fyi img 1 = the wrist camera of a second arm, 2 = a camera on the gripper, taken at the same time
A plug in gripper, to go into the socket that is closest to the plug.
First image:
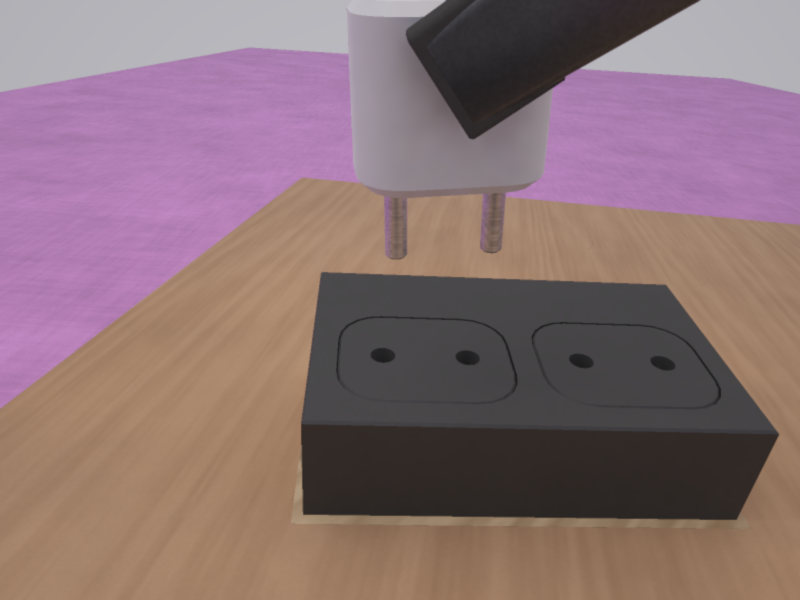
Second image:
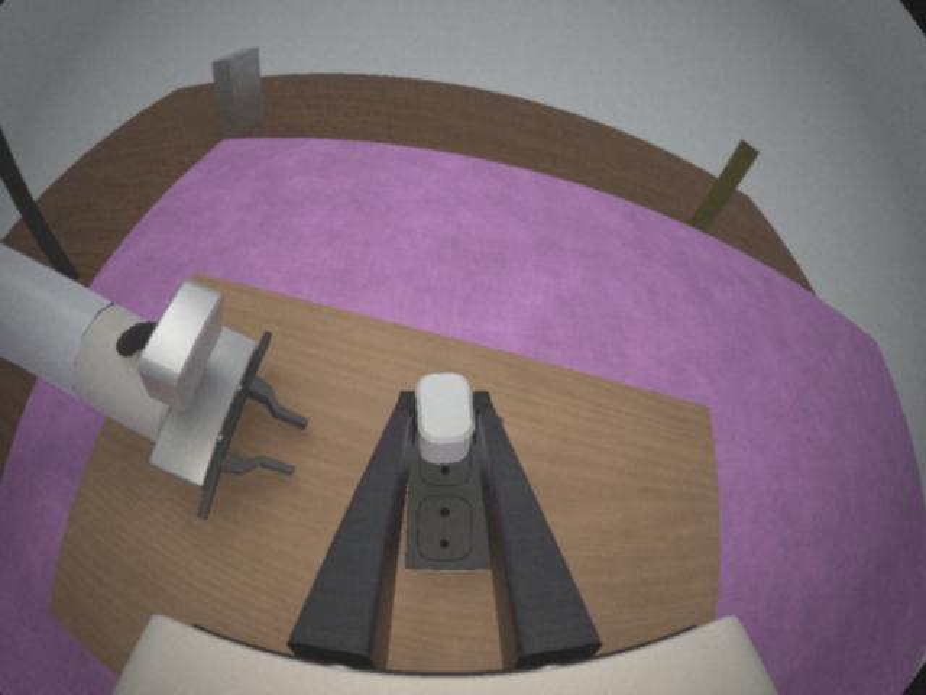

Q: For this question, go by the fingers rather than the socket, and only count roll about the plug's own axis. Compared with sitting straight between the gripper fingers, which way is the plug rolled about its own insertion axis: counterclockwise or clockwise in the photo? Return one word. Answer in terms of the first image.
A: counterclockwise
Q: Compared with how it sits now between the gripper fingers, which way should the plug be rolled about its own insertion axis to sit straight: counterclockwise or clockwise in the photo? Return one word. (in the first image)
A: clockwise
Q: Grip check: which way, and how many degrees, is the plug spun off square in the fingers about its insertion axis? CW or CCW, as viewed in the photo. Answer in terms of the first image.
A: CCW 5.4°
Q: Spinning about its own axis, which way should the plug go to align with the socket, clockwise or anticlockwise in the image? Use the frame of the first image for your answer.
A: It should go clockwise.
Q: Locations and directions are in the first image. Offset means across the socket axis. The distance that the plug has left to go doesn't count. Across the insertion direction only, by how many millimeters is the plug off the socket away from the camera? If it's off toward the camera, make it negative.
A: -2 mm
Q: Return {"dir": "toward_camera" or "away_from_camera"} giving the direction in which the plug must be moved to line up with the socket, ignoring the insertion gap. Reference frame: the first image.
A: {"dir": "away_from_camera"}
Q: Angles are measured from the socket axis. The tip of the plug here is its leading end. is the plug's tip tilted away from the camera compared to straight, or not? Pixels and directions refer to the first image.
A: no
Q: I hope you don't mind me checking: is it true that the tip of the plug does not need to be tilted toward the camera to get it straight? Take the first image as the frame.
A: Yes
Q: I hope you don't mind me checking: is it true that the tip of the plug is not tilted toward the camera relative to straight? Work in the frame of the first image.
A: No
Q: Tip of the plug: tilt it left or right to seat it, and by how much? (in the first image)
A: Left by 4.2°
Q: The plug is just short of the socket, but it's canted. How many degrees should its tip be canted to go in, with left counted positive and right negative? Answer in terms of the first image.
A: +4.2°
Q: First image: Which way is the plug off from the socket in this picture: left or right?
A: right
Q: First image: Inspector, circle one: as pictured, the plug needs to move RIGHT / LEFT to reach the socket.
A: Left
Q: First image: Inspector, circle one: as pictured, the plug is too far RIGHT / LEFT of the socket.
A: Right
